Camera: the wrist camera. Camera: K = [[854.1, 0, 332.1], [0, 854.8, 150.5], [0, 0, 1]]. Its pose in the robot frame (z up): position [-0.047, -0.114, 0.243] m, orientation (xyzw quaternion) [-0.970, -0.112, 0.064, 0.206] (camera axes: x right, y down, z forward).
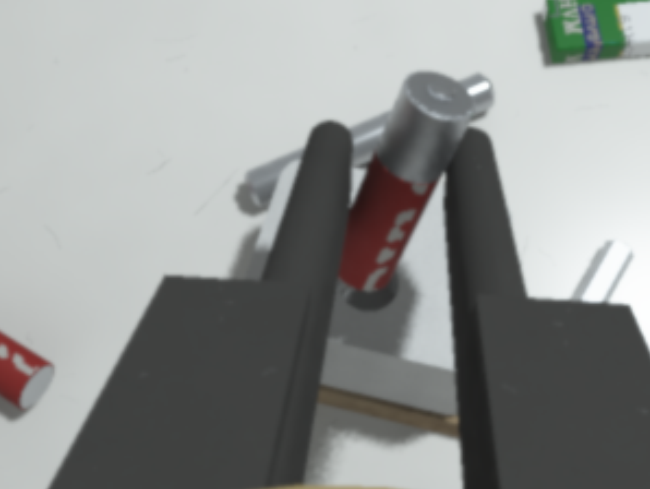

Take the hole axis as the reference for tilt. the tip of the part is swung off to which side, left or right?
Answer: left

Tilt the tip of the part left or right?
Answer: Right

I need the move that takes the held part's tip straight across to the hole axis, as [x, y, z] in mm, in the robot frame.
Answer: [0.4, 5.9, -1.0]

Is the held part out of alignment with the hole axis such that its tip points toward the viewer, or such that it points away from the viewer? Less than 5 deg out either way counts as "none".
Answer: Toward

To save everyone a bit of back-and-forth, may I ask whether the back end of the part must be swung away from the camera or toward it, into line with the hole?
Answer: Toward

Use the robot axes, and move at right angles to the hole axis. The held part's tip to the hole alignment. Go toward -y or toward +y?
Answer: +y

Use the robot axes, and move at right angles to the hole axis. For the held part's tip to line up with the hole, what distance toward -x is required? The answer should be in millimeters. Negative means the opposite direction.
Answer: -0.4

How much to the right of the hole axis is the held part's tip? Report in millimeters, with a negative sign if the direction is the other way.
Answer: -1.9

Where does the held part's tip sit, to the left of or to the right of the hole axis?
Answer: Left

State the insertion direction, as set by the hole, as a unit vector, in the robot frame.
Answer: [0.00, -0.16, -0.99]

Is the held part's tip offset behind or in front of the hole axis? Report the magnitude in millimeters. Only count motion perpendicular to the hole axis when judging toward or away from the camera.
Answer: 5.7 mm in front

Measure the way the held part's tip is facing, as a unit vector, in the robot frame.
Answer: [-0.23, -0.47, -0.85]
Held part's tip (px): (360, 266)
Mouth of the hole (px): (368, 283)
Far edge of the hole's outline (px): (368, 255)
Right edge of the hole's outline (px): (399, 282)
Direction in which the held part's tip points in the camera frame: [-0.27, 0.72, 0.63]
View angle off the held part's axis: 44 deg
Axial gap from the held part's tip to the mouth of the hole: 21.0 mm
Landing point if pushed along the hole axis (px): (361, 304)
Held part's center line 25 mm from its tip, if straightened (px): (359, 210)
